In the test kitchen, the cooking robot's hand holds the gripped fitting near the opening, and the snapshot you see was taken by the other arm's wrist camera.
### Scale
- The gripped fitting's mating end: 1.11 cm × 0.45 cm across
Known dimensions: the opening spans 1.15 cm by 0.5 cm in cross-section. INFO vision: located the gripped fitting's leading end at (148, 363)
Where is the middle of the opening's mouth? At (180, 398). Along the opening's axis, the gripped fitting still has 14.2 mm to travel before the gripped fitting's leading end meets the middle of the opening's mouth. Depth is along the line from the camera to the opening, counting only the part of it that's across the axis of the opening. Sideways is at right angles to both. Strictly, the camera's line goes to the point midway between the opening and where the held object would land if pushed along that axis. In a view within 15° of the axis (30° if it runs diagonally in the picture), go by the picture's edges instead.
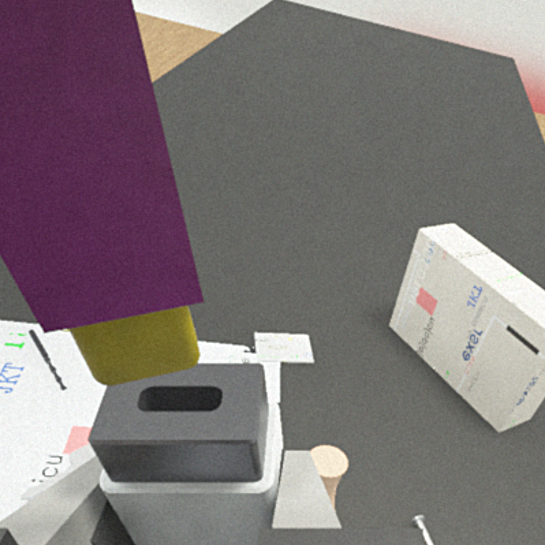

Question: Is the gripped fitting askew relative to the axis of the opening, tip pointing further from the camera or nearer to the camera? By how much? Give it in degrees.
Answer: 0°
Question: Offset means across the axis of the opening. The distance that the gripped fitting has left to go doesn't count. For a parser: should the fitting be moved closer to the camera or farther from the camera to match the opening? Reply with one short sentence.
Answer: It should be moved farther from the camera.
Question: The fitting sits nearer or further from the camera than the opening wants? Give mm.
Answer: Nearer, 9 mm.
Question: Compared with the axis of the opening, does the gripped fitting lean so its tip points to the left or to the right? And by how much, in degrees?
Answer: right, 1°
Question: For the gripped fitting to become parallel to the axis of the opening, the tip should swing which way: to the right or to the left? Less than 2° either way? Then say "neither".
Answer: neither
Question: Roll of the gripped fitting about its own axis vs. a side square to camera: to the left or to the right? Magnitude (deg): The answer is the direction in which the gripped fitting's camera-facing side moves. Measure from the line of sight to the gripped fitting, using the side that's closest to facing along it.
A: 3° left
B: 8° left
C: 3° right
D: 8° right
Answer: B
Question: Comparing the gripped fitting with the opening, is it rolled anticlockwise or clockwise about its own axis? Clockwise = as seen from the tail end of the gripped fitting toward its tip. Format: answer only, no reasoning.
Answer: anticlockwise
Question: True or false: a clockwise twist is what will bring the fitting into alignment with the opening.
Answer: True
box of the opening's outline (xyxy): [137, 385, 222, 412]
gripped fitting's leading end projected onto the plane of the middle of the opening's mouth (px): (178, 448)
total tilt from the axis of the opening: 1°
